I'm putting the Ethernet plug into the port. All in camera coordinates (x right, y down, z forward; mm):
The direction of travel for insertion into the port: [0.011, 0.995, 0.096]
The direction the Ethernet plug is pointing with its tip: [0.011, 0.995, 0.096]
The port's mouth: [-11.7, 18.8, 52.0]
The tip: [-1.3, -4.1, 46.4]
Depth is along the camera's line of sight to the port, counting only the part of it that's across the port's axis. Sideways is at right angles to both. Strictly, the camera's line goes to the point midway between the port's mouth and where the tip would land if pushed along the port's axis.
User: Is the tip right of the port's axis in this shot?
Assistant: yes
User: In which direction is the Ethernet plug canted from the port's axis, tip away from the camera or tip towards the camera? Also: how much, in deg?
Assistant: 0°
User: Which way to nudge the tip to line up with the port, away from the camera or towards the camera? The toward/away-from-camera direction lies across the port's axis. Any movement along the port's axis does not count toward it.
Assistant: away
